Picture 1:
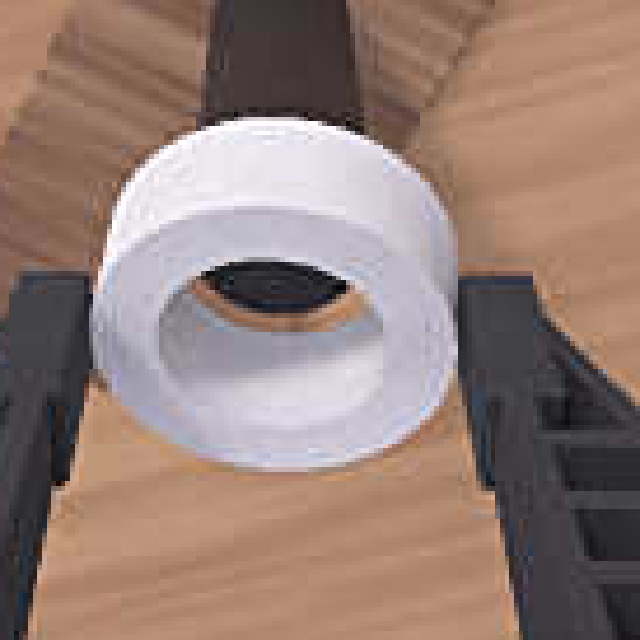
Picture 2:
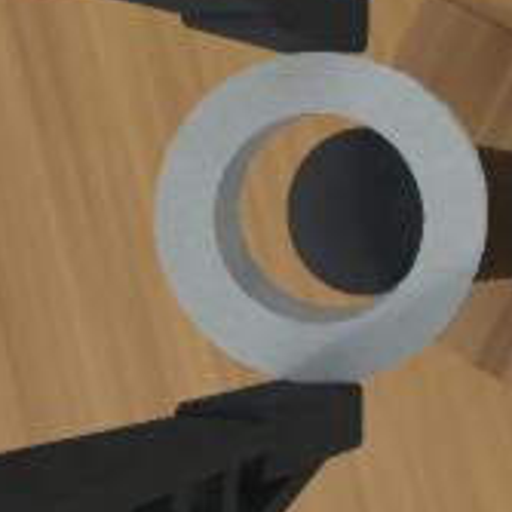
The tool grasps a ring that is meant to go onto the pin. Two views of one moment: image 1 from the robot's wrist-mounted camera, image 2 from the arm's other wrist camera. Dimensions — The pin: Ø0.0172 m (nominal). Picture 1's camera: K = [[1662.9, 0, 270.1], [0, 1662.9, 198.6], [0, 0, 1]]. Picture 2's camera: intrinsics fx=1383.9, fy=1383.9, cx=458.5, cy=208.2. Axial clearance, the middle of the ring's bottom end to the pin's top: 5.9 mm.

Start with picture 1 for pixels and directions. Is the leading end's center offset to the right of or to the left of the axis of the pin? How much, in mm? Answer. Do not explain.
0 mm
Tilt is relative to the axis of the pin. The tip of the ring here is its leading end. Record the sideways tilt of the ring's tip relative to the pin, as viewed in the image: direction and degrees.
Right, 5°
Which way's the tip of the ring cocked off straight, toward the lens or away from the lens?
Toward
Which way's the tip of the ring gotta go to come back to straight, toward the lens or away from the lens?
Away
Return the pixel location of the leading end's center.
(282,255)
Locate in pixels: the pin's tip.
(281,230)
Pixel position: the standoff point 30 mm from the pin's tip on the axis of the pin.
(282,400)
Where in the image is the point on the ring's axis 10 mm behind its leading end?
(273,336)
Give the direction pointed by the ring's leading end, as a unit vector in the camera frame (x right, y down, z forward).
[0.08, -0.64, 0.77]
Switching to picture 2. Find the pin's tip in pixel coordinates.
(362,211)
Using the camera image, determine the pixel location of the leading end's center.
(335,210)
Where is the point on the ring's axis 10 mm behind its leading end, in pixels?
(320,217)
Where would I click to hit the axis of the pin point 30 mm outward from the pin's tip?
(216,208)
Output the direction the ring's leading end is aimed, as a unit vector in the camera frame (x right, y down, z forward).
[0.05, -0.07, 1.00]
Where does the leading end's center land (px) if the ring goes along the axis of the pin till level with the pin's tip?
(359,210)
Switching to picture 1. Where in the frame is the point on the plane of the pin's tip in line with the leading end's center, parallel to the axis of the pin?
(282,226)
